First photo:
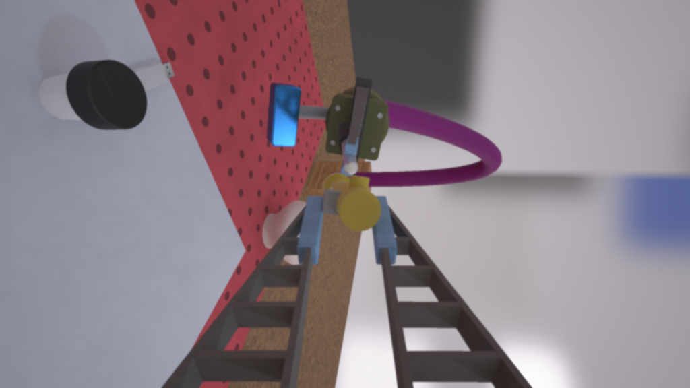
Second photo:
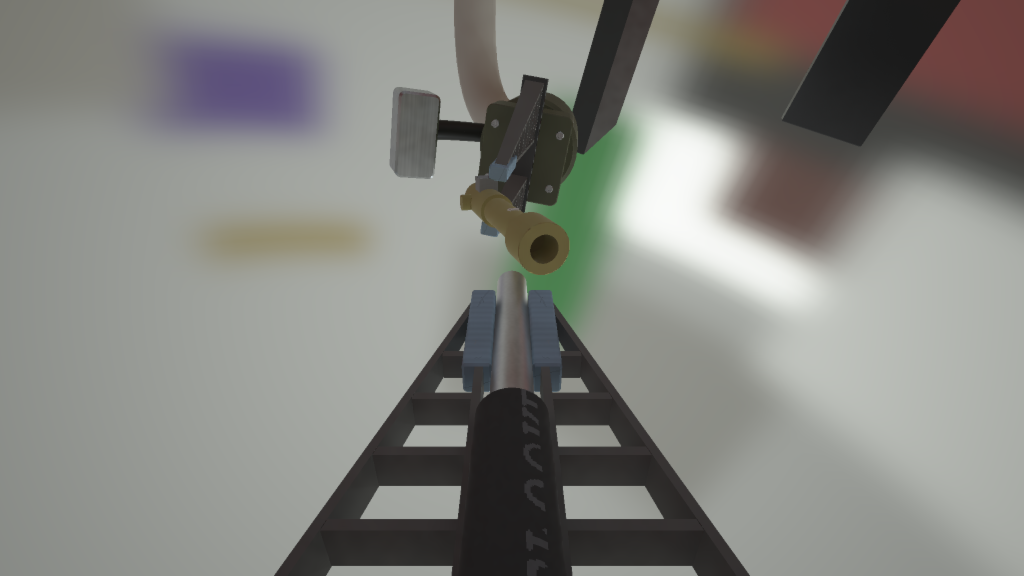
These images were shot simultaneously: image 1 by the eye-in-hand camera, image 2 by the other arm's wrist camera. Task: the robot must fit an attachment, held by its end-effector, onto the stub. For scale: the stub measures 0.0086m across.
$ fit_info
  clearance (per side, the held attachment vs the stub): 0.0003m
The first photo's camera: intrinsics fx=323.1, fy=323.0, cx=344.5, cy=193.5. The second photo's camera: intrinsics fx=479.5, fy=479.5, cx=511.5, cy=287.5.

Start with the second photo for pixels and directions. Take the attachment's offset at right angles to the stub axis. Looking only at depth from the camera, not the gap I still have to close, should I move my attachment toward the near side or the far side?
Toward the far side.
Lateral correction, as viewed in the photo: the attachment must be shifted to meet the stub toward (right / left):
Left
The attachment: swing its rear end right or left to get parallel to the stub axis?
Right
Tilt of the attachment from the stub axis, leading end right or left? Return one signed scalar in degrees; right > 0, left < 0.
17
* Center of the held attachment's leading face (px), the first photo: (336, 186)
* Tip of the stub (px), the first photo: (351, 168)
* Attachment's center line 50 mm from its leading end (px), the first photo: (346, 196)
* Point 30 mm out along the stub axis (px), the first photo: (353, 186)
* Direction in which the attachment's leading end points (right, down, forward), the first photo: [-0.11, -0.11, 0.99]
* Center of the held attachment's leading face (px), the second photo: (544, 249)
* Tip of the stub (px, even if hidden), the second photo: (511, 282)
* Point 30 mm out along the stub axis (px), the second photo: (511, 249)
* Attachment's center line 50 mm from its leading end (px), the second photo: (500, 214)
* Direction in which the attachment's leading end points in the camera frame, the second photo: [0.29, 0.35, -0.89]
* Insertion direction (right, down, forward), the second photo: [0.00, 0.40, -0.91]
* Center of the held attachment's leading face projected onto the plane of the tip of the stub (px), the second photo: (546, 259)
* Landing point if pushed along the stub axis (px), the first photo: (336, 181)
